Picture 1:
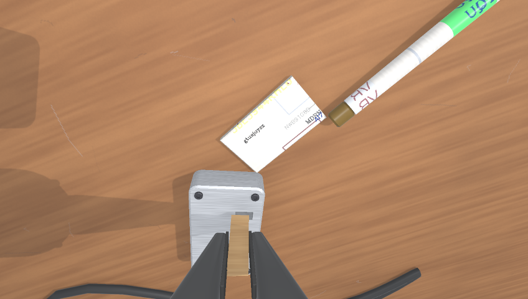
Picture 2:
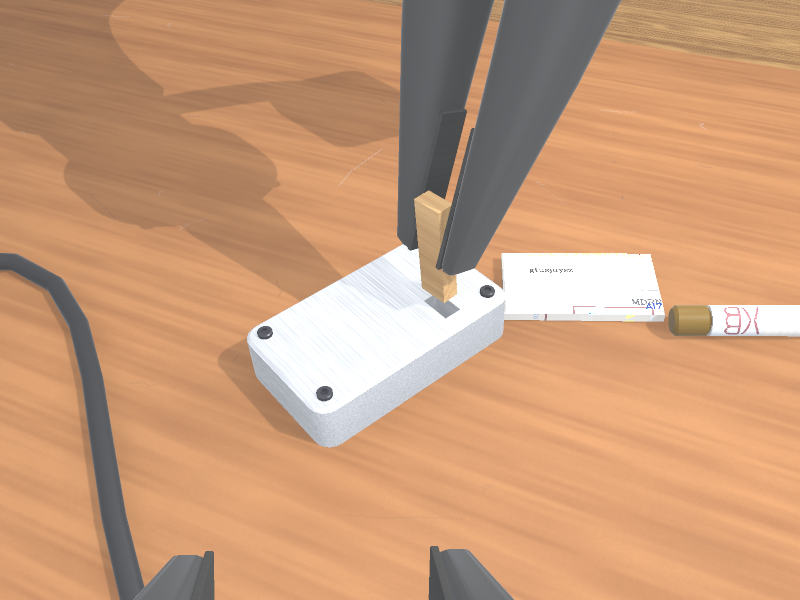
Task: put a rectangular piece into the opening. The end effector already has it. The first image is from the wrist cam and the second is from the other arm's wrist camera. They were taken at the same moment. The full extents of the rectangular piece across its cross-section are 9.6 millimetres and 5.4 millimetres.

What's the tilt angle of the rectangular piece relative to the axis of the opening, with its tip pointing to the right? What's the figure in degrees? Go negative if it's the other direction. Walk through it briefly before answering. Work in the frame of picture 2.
Tip at (439, 290)
30 mm back along its center line: (434, 211)
If it were straight, that would be at (438, 211)
The difference has a component of 4.4 px to the left
At about 3.66 px/mm, that's 4.4 / 3.66 = 1.2 mm
Its rear end leans asin(1.2 / 30) = 2° that way, so its tip points to the right
=> 2
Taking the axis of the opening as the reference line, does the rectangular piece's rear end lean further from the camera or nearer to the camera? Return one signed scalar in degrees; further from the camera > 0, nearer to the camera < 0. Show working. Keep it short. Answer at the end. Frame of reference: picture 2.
Tip at (439, 290)
30 mm back along its center line: (434, 211)
If it were straight, that would be at (438, 211)
The difference has a component of 0.4 px further from the camera
At about 2.26 px/mm, that's 0.4 / 2.26 = 0.2 mm
Its rear end leans asin(0.2 / 30) = 0° that way
=> 0
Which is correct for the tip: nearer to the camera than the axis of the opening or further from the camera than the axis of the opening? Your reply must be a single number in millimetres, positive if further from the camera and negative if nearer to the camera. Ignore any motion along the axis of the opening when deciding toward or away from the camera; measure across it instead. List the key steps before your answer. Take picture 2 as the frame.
Picture 2: tip at (439, 290), opening at (441, 305)
Picture 1: tip at (240, 218), opening at (244, 215)
Let g be the gap along the axis, d the offset away from picture 2's camera, and s the offset to the right in picture 2
s ≈ -0.7 mm
In picture 2 it looks 4.2 mm out along the axis: 0.71 g + 0.7 d = 4.2
In picture 1 it looks 1.5 mm out along the axis: 0.67 g - 0.53 d - 0.52 s = 1.5
Solving: g = 3.6 mm, d = 2.4 mm
=> 2.4
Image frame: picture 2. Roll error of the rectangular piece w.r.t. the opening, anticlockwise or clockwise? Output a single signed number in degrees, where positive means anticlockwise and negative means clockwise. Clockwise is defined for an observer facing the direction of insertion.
3
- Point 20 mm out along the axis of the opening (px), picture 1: (244, 243)
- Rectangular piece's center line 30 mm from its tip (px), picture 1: (238, 265)
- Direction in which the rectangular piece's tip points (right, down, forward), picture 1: [-0.05, -0.50, 0.87]
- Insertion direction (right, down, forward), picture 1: [-0.08, -0.47, 0.88]
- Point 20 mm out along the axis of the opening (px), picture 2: (441, 254)
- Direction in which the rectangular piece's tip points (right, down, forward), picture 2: [0.08, 0.72, 0.69]
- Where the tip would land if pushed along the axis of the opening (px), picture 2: (439, 299)
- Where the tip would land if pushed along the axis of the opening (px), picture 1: (240, 214)
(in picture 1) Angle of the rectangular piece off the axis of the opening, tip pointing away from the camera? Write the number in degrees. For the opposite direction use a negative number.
-1
